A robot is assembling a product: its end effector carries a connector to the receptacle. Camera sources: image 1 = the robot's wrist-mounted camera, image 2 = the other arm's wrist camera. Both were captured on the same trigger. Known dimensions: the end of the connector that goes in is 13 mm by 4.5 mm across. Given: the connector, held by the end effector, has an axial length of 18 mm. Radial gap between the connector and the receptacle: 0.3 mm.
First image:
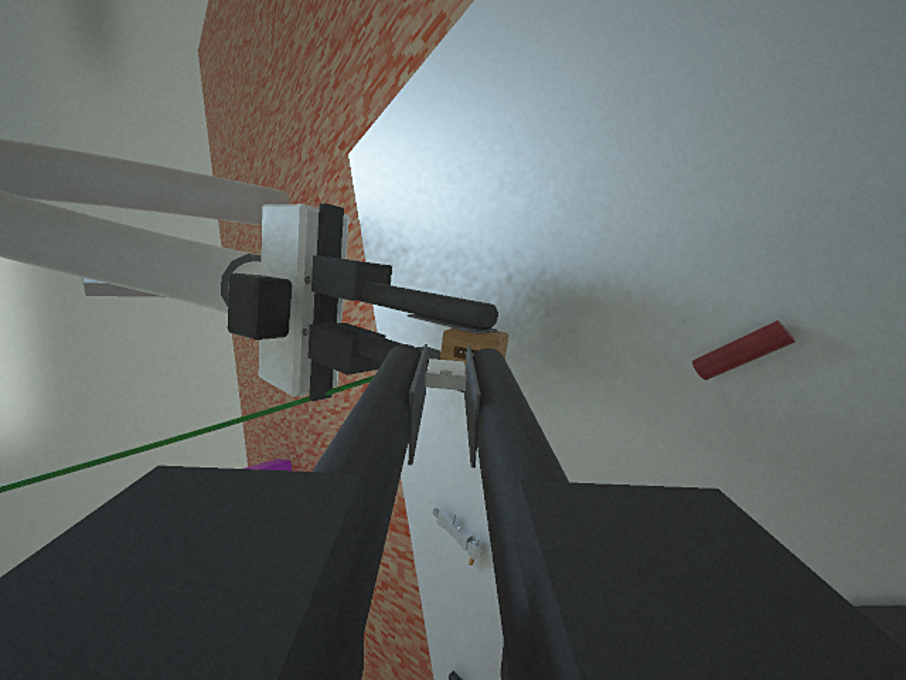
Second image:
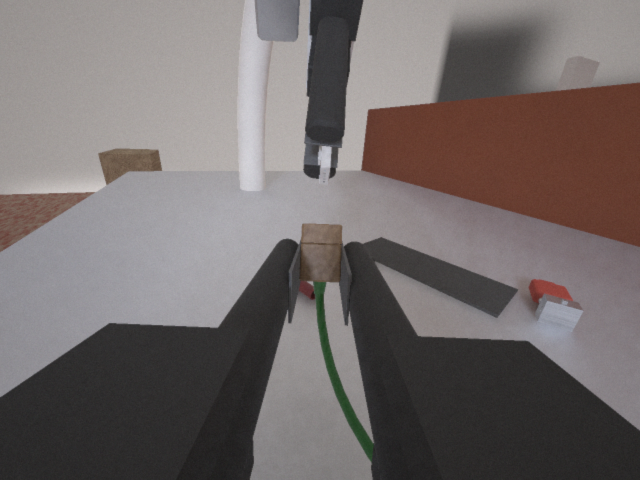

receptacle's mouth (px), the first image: (468, 354)
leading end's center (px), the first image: (446, 365)
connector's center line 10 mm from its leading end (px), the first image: (446, 374)
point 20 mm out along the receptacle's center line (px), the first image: (454, 363)
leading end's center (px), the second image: (324, 176)
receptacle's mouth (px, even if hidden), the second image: (321, 228)
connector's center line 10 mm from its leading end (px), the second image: (325, 159)
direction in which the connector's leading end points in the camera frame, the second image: [-0.07, 0.91, -0.41]
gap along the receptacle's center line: 24.4 mm
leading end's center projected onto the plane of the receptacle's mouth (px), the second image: (322, 227)
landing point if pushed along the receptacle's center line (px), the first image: (464, 353)
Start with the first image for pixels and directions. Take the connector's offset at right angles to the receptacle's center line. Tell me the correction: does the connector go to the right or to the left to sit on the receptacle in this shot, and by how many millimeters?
To the right, 1.8 millimeters
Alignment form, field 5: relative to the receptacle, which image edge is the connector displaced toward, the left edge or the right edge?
Left edge
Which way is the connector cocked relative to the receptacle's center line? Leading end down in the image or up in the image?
up
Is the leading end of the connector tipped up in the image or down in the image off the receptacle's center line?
up
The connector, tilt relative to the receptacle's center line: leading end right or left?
left
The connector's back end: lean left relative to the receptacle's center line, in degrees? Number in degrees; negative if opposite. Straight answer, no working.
-18
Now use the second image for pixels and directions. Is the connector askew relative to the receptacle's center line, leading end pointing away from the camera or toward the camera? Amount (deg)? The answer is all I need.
18° toward
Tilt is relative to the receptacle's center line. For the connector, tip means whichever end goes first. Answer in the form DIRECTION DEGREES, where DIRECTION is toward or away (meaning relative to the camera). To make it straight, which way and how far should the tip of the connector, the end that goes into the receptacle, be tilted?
away 18
